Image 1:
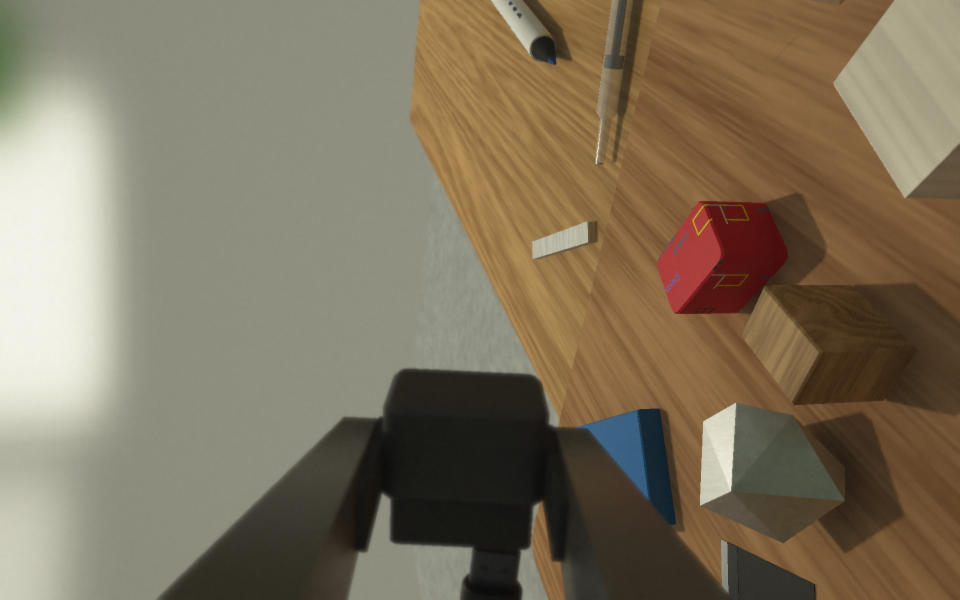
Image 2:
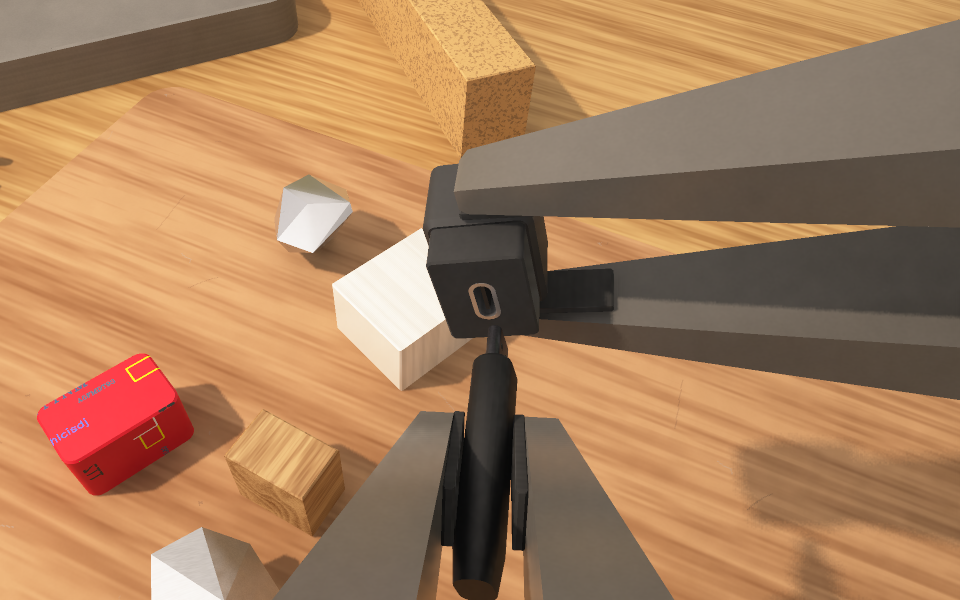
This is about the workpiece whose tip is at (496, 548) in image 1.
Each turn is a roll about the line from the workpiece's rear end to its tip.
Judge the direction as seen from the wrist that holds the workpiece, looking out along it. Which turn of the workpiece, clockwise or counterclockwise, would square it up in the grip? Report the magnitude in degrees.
13.8 degrees clockwise

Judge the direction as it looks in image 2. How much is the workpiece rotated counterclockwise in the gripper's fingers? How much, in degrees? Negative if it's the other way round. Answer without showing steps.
13.8

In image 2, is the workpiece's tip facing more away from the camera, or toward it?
Away
